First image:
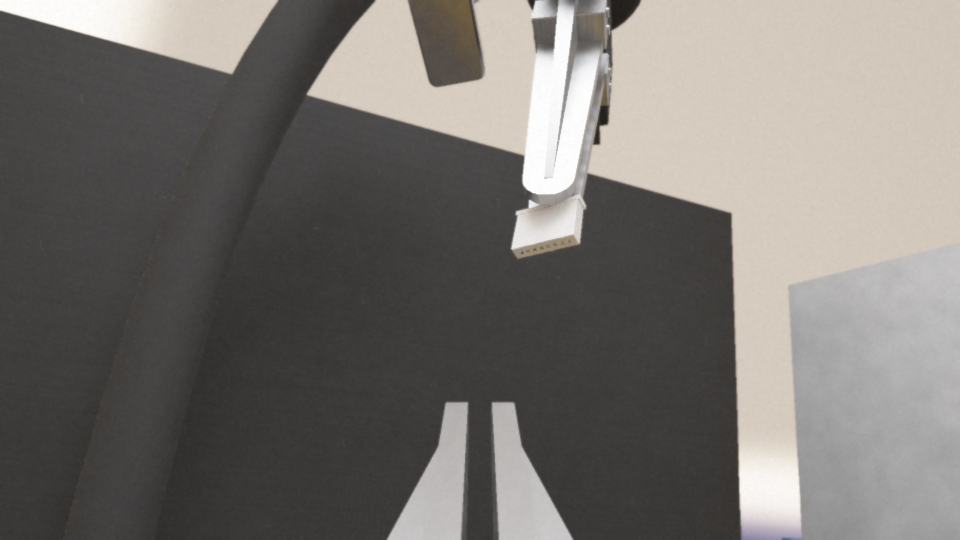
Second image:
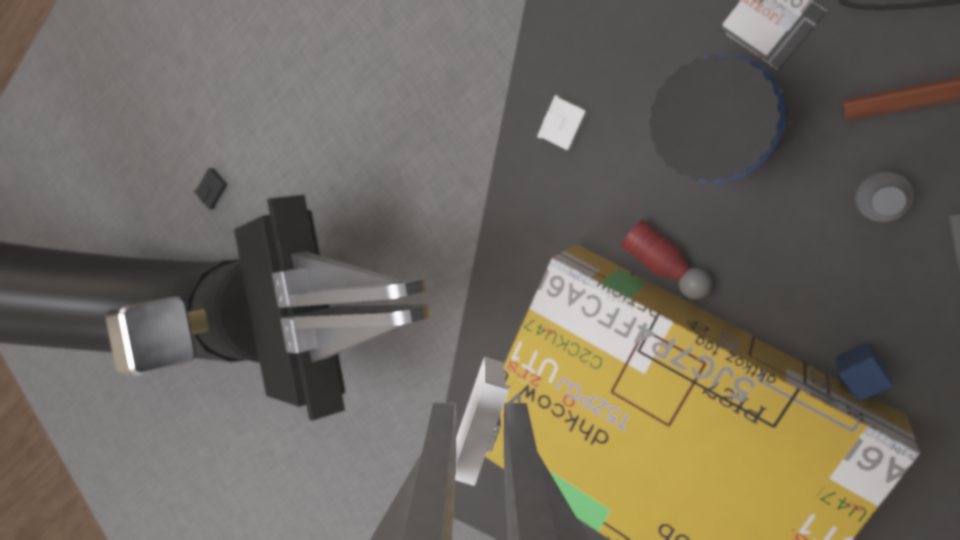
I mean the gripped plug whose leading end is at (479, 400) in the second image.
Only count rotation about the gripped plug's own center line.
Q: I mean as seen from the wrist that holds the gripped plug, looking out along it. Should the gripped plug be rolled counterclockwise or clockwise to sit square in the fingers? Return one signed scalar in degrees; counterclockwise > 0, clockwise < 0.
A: 18

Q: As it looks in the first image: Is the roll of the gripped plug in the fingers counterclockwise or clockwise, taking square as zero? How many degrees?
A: 18° counterclockwise

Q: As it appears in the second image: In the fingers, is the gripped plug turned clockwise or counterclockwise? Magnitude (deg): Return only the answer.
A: 18° clockwise

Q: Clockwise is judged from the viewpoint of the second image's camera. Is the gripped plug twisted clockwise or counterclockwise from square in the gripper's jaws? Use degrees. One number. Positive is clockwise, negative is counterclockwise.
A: 18

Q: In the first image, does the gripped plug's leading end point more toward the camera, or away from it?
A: Toward
